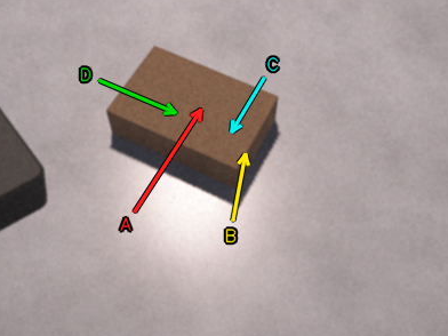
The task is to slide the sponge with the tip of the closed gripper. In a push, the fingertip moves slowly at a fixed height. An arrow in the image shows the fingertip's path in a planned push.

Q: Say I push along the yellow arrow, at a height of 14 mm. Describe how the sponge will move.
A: It slides, and turns counterclockwise by about 20° (seen from above).
